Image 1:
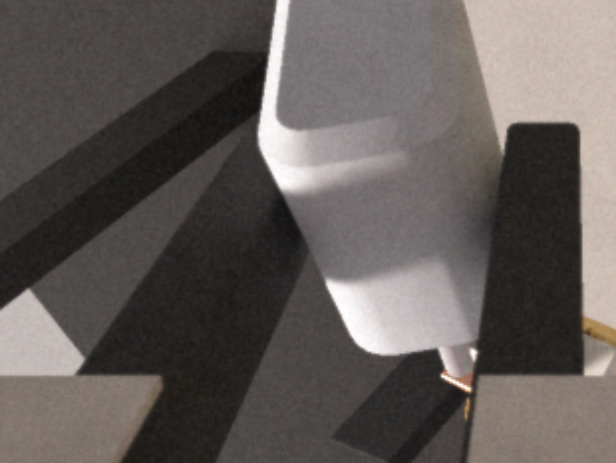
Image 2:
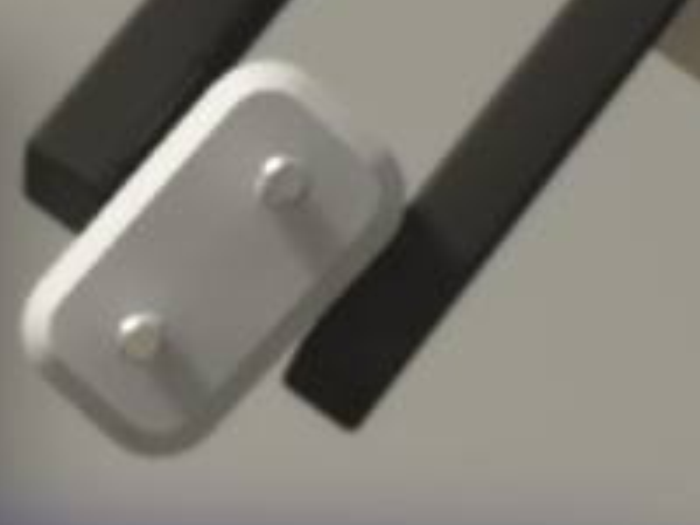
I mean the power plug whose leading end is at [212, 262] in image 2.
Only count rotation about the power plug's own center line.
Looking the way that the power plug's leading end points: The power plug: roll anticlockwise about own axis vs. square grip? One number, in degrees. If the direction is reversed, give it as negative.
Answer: 6
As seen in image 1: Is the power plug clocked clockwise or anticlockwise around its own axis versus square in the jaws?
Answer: anticlockwise
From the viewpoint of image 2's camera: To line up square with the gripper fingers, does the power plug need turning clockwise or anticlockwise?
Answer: anticlockwise
